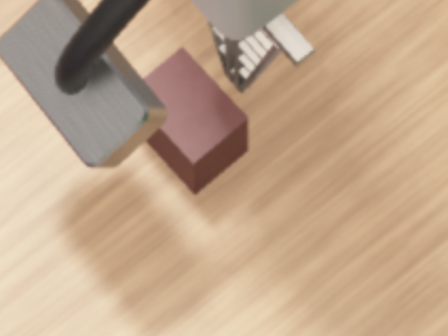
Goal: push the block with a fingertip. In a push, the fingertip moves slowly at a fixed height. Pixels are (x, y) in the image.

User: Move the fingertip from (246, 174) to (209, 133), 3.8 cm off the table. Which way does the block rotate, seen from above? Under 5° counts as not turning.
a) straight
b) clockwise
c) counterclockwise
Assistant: a
